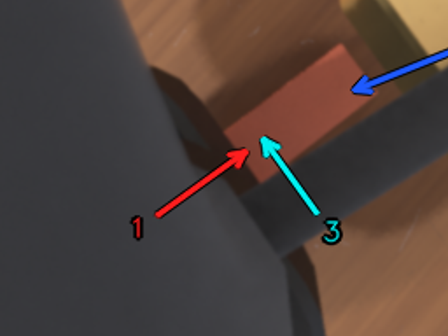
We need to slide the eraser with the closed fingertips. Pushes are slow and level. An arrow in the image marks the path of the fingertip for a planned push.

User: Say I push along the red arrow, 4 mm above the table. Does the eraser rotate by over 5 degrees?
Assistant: No.
